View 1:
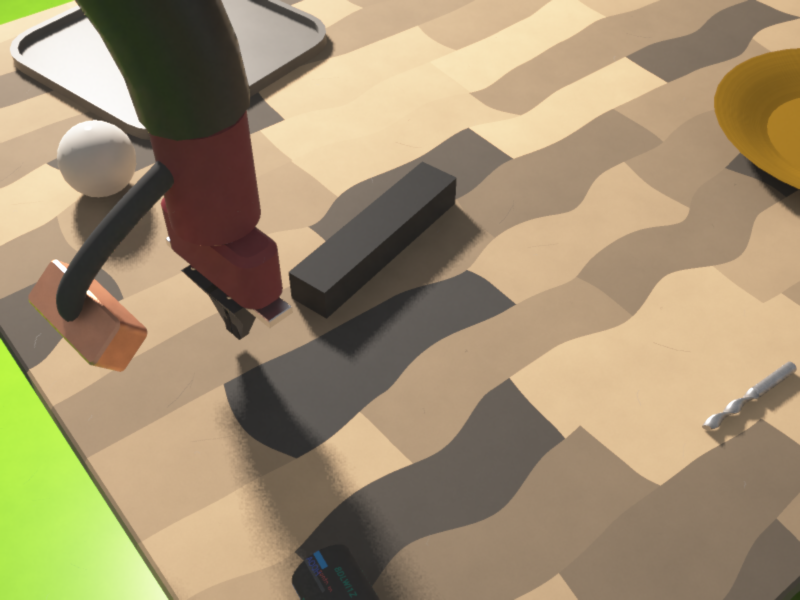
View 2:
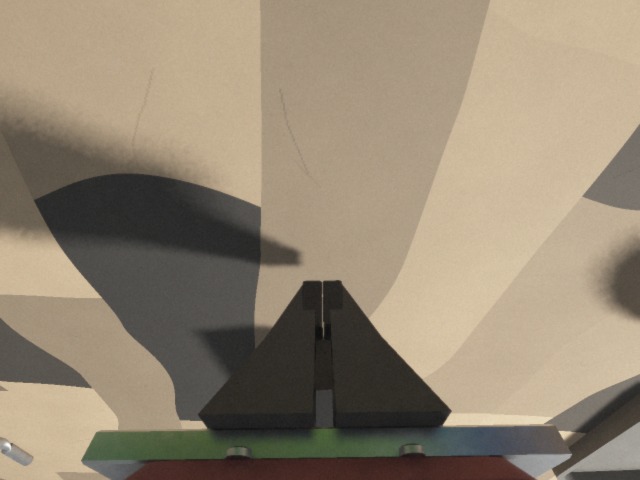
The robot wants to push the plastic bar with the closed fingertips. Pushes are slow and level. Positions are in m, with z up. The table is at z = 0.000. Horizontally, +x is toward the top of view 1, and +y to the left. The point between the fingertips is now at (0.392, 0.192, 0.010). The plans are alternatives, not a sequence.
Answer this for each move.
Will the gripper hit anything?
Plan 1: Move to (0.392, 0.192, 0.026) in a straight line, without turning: No.
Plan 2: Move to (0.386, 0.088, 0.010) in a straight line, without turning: No.
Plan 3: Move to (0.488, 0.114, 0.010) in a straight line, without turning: Yes.
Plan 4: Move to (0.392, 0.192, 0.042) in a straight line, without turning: No.
